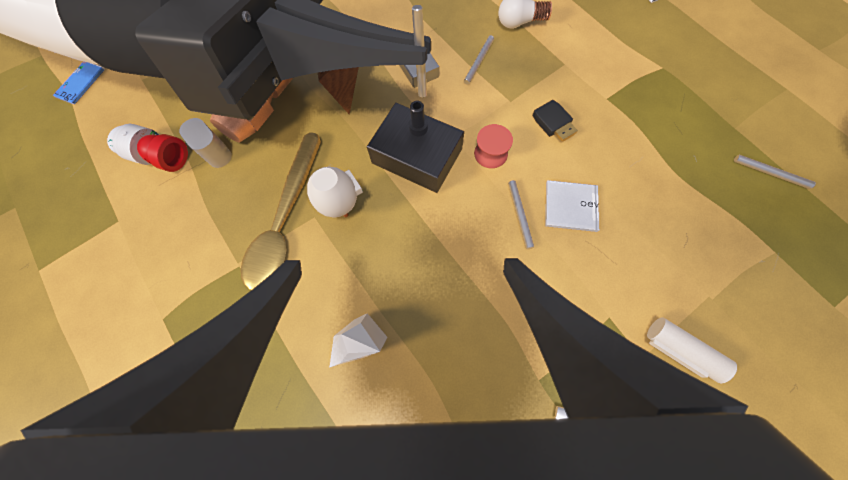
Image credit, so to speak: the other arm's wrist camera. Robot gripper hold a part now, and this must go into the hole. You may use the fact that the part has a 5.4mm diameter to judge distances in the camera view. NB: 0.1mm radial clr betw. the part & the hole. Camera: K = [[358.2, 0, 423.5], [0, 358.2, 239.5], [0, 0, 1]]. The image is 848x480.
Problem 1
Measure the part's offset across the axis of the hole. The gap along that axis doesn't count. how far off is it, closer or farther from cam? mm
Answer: farther, 3.8 mm
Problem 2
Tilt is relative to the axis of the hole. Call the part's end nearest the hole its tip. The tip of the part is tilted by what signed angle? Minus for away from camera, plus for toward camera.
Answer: +14°
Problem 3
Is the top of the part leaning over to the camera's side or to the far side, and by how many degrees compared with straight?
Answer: To the far side, 14 degrees.
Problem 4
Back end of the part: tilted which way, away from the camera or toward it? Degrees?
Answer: Away from the camera, 14°
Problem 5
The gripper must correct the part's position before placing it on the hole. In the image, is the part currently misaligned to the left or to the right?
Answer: To the right
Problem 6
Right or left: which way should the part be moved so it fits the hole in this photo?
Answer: left
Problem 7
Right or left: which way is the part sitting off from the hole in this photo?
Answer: right
